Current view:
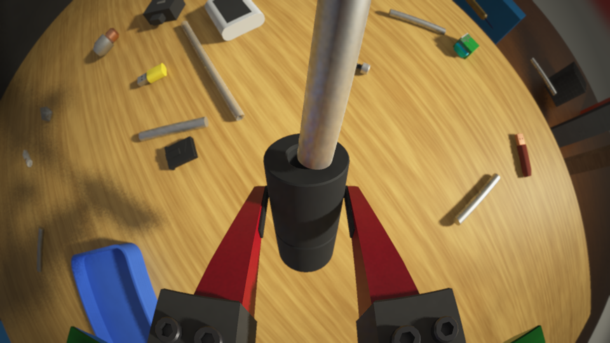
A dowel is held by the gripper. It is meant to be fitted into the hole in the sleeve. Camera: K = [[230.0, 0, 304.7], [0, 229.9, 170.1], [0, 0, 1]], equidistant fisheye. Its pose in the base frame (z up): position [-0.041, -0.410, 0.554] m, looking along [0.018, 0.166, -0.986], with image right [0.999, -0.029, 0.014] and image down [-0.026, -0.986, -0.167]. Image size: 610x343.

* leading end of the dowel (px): (314, 156)
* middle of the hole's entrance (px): (306, 154)
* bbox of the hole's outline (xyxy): [287, 144, 325, 167]
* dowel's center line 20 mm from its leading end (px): (330, 77)
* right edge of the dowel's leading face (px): (332, 158)
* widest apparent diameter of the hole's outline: 38 px
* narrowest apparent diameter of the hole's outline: 23 px
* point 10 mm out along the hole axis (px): (306, 120)
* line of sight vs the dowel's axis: 48°
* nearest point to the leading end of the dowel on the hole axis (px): (306, 144)
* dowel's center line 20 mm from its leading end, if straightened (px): (317, 72)
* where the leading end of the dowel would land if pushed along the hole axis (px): (314, 167)

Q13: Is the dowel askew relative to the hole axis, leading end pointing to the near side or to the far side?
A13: far side

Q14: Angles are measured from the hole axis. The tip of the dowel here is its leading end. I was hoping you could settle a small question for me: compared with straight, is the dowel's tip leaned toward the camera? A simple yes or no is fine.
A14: No

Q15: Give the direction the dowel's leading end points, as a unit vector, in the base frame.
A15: [-0.12, -0.55, -0.83]

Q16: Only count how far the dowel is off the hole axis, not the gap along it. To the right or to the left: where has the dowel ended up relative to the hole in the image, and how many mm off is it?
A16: To the right, 2 mm

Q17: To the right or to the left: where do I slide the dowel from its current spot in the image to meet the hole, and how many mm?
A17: To the left, 2 mm

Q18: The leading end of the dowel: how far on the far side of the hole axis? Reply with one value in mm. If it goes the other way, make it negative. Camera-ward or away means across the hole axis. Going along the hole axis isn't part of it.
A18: -5

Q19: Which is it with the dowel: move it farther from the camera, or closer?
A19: Move it farther from the camera, 5 mm.

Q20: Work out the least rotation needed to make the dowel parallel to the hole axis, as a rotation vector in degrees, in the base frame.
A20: [-6, -5, 4]

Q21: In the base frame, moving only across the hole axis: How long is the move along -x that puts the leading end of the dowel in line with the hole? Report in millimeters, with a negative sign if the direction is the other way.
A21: 2
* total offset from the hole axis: 5 mm
